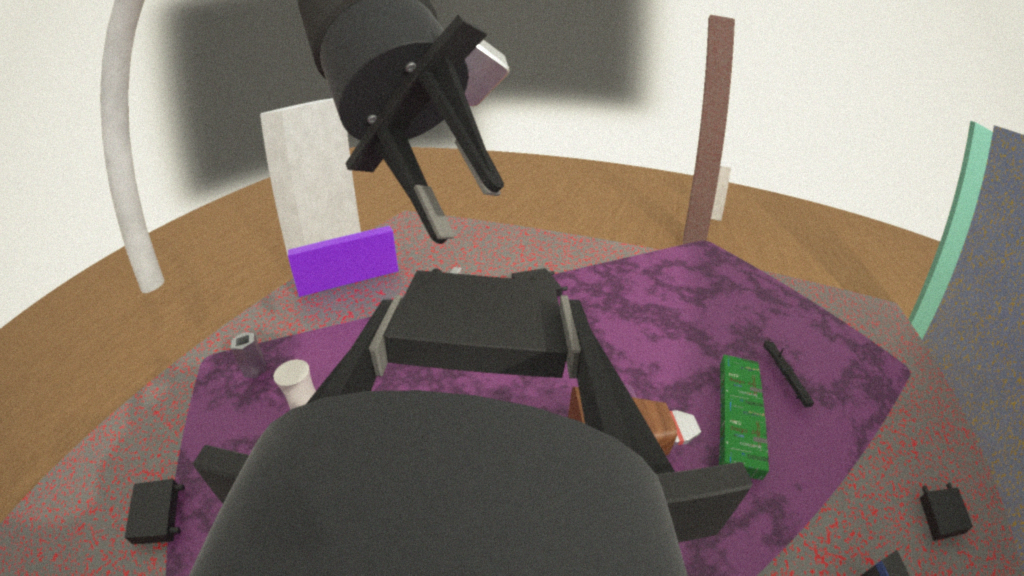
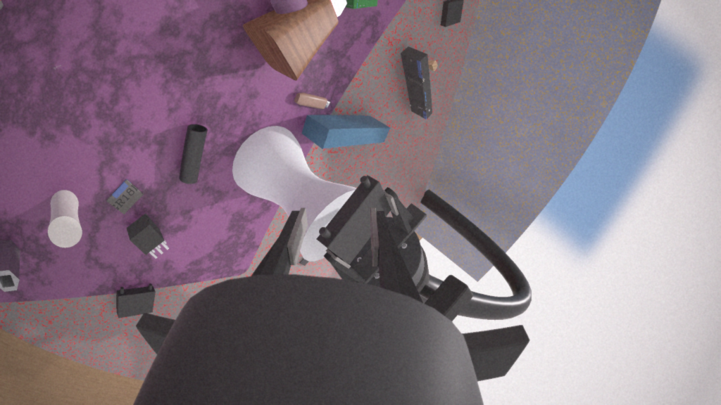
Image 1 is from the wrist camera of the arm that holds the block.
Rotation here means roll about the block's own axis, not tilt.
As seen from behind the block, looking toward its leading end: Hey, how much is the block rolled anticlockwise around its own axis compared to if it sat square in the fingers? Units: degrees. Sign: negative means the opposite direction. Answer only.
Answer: -6

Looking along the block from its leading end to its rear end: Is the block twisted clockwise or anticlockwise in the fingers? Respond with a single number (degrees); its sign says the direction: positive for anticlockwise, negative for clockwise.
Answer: +6

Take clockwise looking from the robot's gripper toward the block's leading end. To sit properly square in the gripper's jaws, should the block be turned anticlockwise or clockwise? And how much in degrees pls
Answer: 6° anticlockwise

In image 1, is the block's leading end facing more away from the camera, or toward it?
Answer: Away
